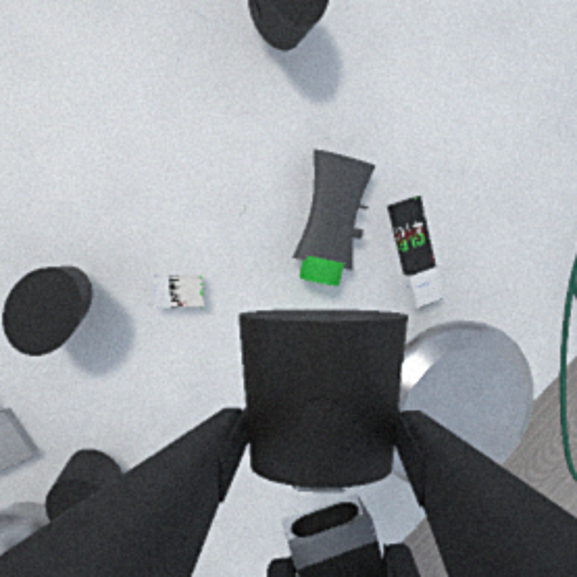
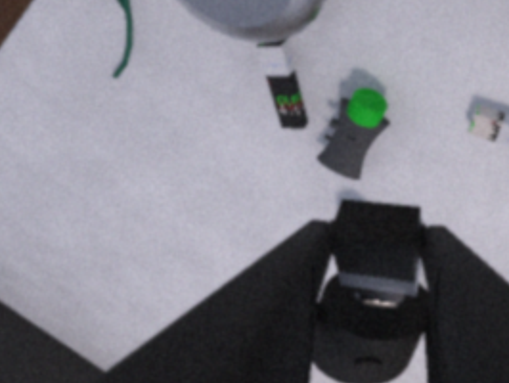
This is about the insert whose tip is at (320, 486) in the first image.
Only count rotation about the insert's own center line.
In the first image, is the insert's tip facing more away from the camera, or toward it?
away

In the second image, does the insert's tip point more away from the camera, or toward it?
toward

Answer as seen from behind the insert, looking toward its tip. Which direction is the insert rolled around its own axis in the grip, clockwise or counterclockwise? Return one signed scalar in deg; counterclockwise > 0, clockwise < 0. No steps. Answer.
0
